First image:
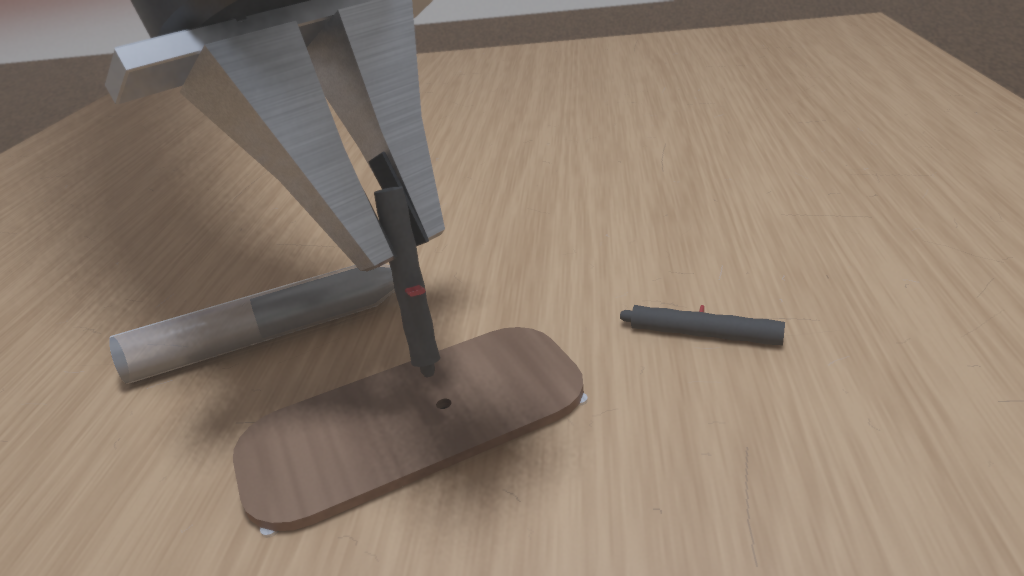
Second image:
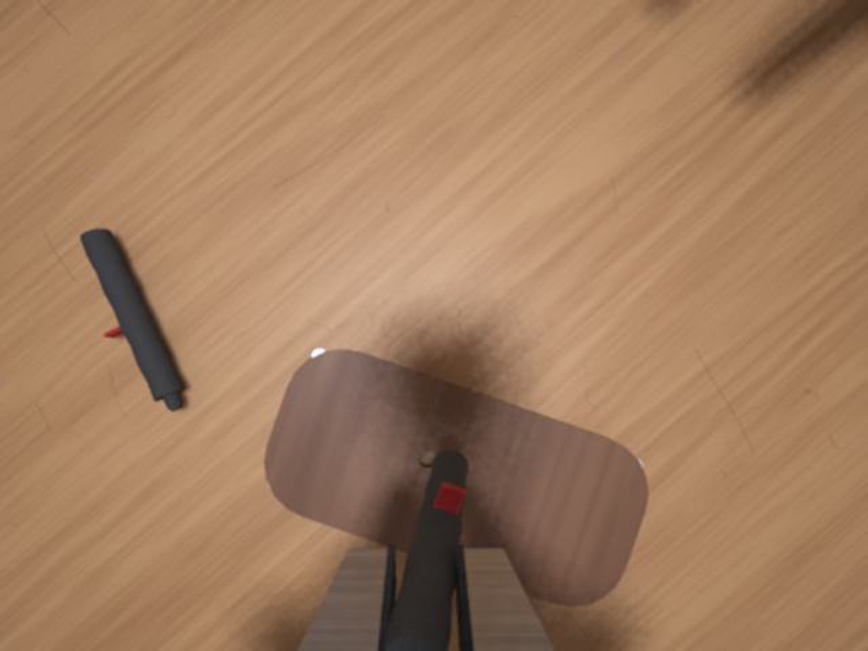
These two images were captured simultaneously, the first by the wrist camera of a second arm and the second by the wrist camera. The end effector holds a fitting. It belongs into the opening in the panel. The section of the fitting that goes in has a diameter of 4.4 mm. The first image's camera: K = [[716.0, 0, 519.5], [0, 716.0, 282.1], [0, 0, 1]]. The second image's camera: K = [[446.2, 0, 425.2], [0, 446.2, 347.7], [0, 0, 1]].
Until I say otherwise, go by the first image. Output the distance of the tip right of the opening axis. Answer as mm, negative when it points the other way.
-2.6

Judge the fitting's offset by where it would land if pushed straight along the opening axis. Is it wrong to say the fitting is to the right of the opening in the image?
Yes

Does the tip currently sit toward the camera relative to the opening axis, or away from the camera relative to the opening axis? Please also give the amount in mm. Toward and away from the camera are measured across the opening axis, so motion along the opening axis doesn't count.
Toward, 7.6 mm

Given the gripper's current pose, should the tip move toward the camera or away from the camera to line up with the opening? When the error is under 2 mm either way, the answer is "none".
Away

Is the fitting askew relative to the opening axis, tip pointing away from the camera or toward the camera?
Toward

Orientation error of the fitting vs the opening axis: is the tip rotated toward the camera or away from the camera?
Toward
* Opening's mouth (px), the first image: [443, 403]
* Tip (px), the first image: [429, 375]
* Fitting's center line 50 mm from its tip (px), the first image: [393, 212]
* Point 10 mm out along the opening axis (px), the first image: [438, 379]
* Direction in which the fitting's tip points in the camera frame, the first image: [0.17, 0.95, 0.27]
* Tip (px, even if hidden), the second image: [452, 456]
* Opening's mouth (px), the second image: [427, 459]
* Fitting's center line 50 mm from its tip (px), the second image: [421, 620]
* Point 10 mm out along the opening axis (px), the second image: [427, 468]
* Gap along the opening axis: 18.5 mm
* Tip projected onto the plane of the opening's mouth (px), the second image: [448, 441]
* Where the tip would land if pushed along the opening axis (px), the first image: [439, 421]

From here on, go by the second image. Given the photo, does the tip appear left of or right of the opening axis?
Right

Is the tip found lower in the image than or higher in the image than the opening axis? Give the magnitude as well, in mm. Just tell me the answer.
Higher, 5.1 mm
